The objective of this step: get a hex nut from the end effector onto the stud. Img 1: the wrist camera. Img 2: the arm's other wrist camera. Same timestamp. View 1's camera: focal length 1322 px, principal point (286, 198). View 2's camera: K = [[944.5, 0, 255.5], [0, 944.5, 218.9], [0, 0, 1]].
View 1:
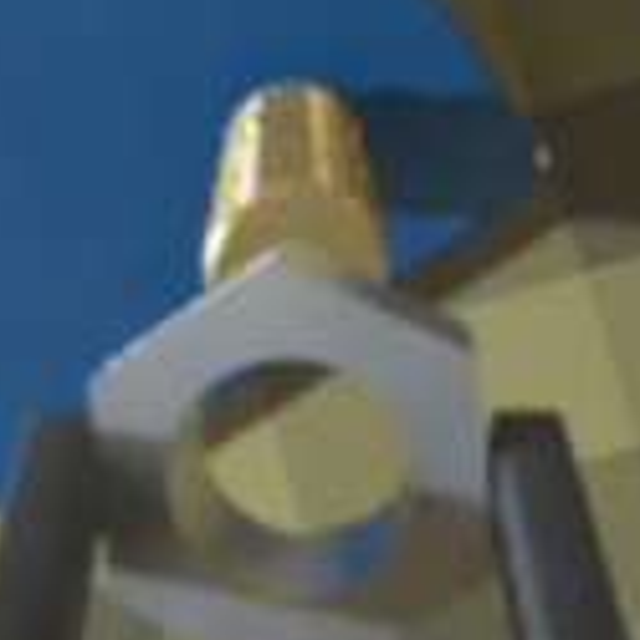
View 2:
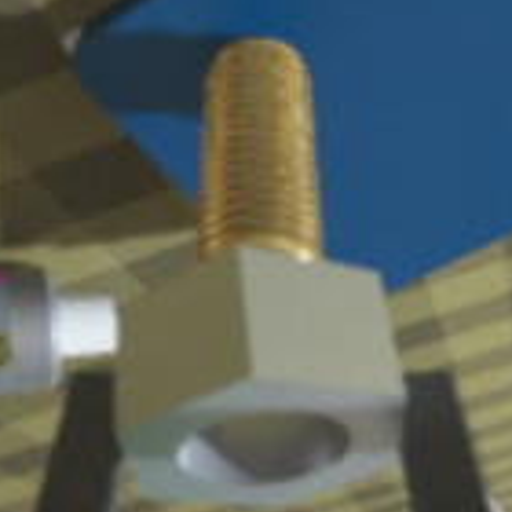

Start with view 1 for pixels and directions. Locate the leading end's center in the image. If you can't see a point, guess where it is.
(307, 429)

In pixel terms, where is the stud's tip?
(297, 273)

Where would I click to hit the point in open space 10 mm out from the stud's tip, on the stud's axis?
(298, 315)

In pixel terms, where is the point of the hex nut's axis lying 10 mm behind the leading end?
(294, 464)

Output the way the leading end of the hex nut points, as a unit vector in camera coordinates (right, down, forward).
[0.10, -0.07, 0.99]

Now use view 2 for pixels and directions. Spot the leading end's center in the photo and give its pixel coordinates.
(252, 326)

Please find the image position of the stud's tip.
(258, 289)

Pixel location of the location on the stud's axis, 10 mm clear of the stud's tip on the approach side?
(258, 352)

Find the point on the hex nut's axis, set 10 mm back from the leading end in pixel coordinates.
(262, 415)

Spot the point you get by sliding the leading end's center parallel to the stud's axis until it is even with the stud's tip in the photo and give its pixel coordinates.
(252, 239)

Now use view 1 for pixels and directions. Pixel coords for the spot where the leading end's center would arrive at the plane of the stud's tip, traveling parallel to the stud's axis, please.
(304, 360)

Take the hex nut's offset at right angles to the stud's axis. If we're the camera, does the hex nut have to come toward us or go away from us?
toward us

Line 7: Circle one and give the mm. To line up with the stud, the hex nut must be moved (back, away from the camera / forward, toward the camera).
Forward, toward the camera, 8.0 mm

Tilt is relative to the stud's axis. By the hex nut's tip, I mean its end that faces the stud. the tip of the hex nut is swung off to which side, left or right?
right

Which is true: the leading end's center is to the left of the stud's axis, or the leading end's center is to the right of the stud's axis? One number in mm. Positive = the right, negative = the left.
0.4

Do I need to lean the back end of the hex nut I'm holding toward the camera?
No.
